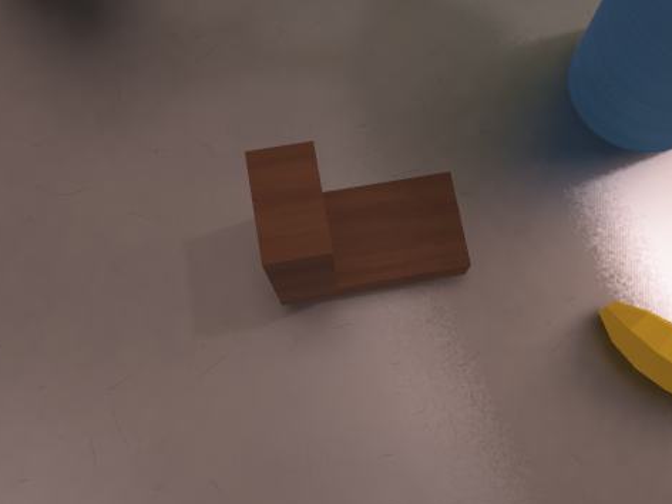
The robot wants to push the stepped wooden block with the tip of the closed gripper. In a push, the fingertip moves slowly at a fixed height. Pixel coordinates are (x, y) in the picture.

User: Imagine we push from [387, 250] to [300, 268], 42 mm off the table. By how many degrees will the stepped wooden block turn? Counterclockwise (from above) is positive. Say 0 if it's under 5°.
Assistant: -25
